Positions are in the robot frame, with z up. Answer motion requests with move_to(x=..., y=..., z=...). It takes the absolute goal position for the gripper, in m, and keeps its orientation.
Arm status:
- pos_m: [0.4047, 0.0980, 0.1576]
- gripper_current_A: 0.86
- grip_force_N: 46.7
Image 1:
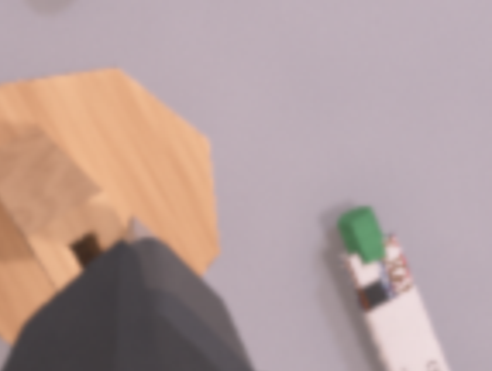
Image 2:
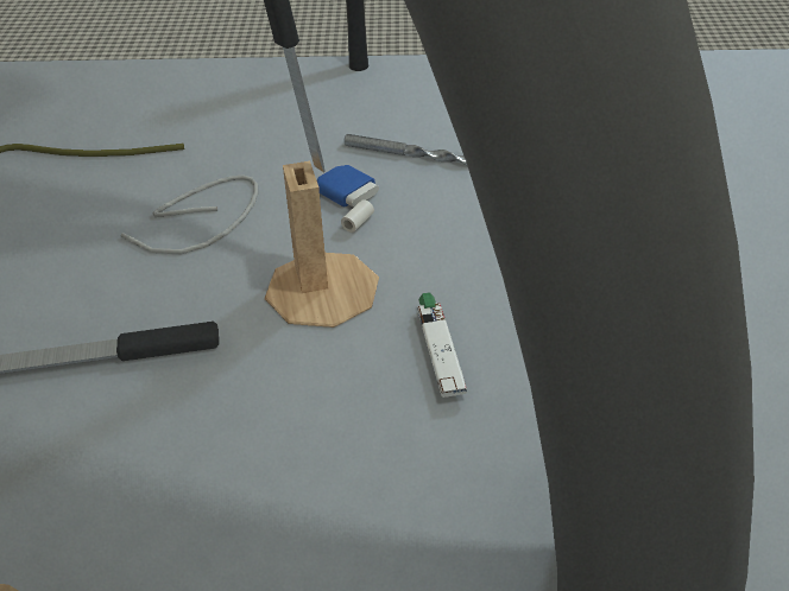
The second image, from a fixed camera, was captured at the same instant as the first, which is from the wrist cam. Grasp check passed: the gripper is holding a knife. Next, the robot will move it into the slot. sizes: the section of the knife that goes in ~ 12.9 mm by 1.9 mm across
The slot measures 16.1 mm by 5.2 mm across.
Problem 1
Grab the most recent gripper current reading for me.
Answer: 0.86 A
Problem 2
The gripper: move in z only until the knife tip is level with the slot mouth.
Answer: move_to(x=0.4047, y=0.0980, z=0.1558)
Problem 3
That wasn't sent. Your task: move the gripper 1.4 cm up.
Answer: move_to(x=0.4047, y=0.0980, z=0.1716)
